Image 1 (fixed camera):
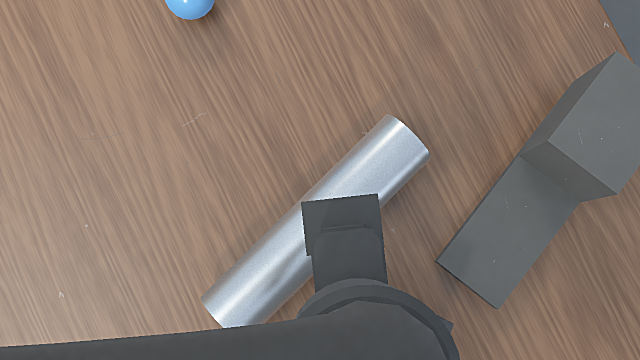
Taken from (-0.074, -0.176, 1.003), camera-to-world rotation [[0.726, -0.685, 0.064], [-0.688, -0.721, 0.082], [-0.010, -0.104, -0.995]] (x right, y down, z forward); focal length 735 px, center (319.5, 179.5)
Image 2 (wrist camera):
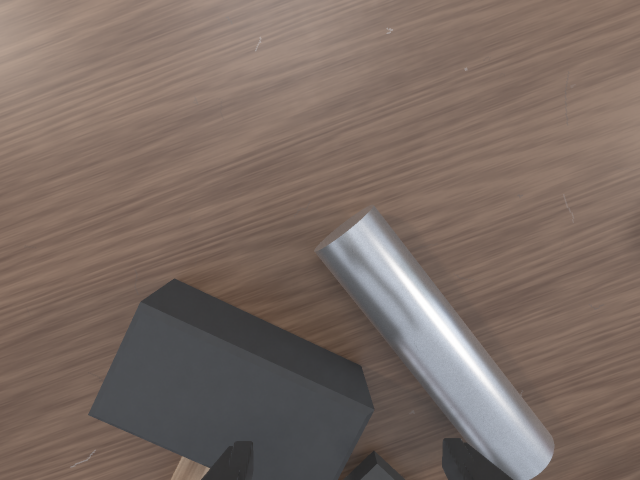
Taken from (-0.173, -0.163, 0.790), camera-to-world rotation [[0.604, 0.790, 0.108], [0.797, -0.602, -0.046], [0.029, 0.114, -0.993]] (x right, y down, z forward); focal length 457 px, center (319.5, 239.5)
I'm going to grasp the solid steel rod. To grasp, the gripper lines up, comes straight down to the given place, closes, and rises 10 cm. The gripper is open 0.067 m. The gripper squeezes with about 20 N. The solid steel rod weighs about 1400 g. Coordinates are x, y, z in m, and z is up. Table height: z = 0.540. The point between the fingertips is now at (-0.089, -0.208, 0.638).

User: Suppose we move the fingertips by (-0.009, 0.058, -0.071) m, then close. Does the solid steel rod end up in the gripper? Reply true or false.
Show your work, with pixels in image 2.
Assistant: Open fingertips: (349, 292) and (482, 291)
Their height above the table: 0.027 m
Way in: a finger hits the solid steel rod at (349, 283).
Answer: false

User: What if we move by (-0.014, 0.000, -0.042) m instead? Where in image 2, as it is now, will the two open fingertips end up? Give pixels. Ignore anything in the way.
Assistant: (245, 377) and (396, 375)

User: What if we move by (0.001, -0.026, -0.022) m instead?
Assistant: (210, 461) and (376, 459)
